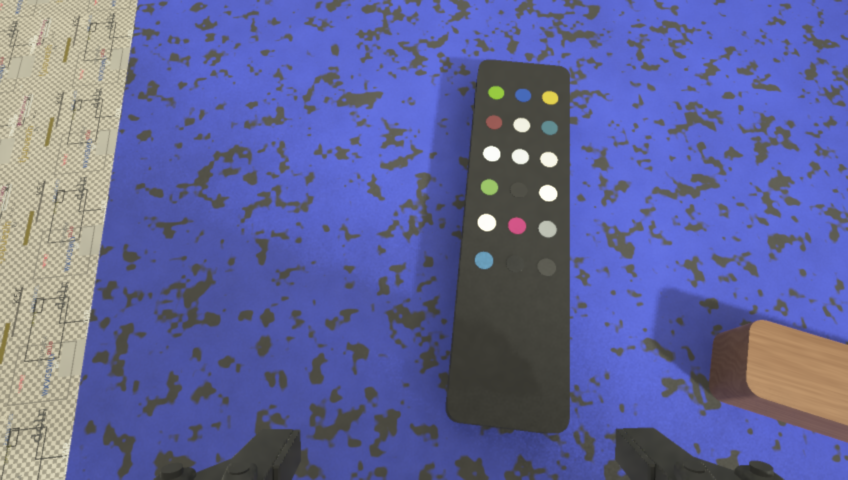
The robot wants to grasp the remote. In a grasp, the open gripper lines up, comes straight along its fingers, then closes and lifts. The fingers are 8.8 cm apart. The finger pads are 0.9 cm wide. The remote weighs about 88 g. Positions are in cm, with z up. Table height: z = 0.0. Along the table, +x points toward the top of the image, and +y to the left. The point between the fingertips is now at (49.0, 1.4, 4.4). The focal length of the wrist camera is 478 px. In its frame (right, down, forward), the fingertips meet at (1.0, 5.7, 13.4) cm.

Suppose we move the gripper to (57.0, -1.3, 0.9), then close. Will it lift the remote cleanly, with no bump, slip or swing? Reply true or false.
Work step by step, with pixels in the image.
Open fingertips: (405, 230) and (619, 230)
Their height above the table: 0.9 cm
Way in: clear.
The fingers overlap it by 1.0 cm from their tips.
Width at the pads: 4.2 cm
Once gripped, the pads press on it about 5° from head-on.
Weight: about 88 g
Center of mass: (513, 225)
The pads can hold that.
Answer: true
